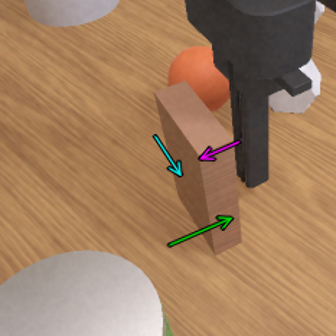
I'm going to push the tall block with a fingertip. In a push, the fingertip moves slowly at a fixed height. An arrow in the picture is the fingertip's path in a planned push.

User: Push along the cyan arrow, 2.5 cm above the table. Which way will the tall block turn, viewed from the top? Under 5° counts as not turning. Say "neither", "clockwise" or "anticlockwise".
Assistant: neither
